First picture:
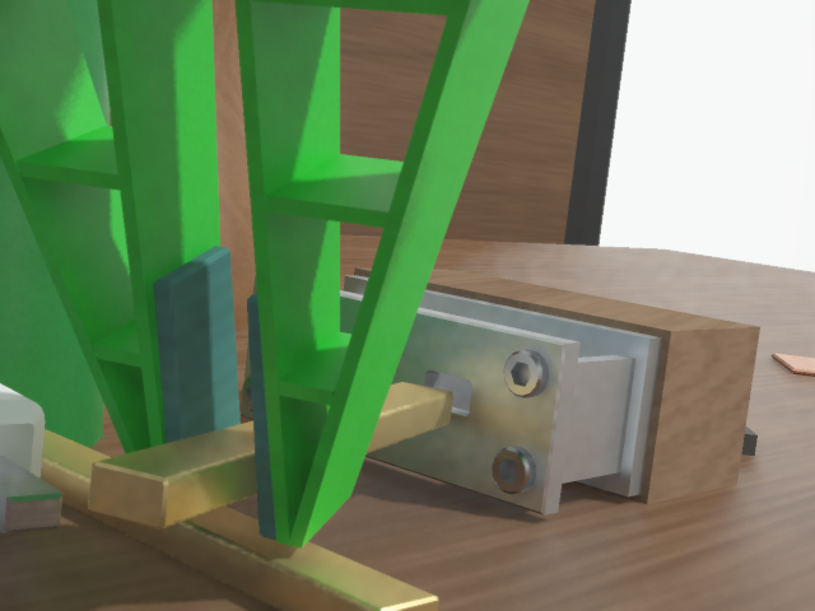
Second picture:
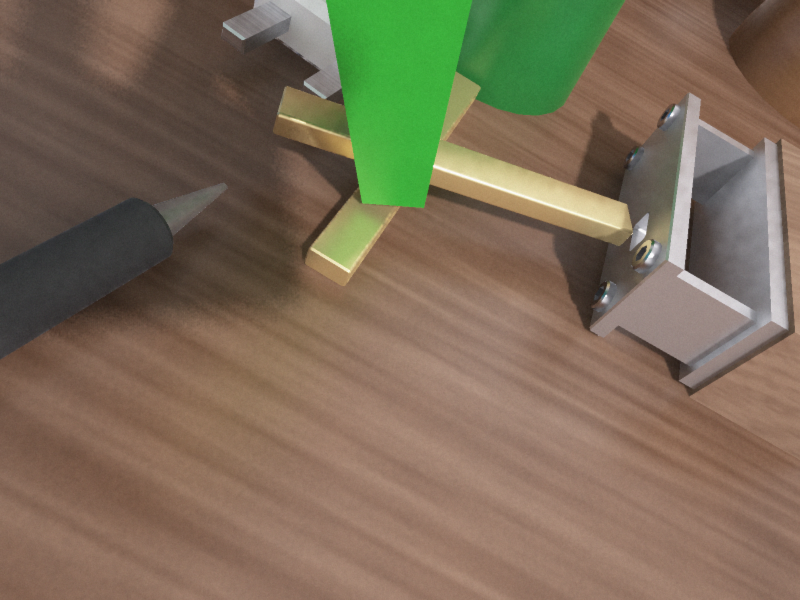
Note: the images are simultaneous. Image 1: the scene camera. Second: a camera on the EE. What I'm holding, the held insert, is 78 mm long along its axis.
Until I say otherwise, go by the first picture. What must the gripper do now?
Swing the held insert's back end 4 degrees toward the top of the picture and 18 degrees further from the camera, pivoting on its leading end. Shift the held insert 1.2 mm toward the top of the picture and 2.1 mm nearer to the camera. Then guide it straight in.
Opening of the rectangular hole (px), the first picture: [446, 392]
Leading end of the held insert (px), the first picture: [424, 403]
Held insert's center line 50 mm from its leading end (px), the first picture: [265, 452]
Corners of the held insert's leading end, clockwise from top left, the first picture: [399, 380], [454, 391], [450, 425], [395, 414]
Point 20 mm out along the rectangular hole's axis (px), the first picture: [357, 401]
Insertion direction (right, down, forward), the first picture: [0.66, -0.01, 0.75]
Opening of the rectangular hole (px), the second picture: [639, 231]
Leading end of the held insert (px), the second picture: [623, 225]
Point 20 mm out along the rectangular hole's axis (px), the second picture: [561, 186]
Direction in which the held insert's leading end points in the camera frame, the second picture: [0.93, 0.25, 0.26]
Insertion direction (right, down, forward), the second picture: [0.87, 0.49, 0.05]
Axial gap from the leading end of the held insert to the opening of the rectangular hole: 3.0 mm
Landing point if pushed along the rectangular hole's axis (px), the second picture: [635, 231]
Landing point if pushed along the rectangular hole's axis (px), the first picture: [437, 401]
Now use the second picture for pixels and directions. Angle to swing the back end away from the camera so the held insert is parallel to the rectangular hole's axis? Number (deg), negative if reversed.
+16
